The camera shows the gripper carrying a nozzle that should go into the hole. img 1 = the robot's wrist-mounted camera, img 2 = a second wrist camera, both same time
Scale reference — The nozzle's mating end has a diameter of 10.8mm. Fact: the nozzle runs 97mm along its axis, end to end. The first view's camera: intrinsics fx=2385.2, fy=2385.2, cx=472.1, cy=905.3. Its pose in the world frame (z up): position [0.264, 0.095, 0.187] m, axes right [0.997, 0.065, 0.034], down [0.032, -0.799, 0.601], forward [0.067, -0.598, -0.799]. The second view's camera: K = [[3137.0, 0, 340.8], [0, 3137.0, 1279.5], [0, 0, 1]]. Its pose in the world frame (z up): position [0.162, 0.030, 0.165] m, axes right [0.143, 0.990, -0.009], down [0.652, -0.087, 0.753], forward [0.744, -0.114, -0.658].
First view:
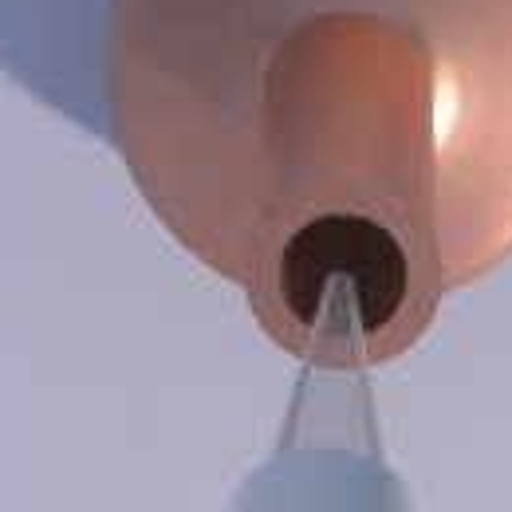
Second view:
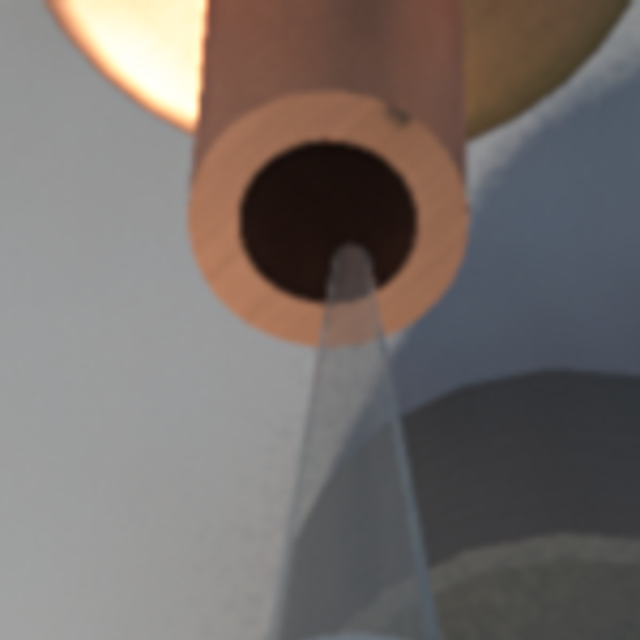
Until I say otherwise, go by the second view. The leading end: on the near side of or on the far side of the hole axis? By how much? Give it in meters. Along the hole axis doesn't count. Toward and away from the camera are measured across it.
Near side, 0.0005 m
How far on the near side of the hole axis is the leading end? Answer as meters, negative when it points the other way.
0.0005
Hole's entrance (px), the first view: [343, 276]
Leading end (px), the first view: [340, 283]
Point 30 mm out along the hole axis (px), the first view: [340, 426]
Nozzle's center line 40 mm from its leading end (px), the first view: [327, 493]
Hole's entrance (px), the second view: [328, 223]
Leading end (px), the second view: [351, 261]
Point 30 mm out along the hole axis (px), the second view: [321, 505]
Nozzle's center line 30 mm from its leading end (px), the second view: [352, 547]
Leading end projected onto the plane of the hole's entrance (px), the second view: [352, 216]
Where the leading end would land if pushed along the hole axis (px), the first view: [340, 259]
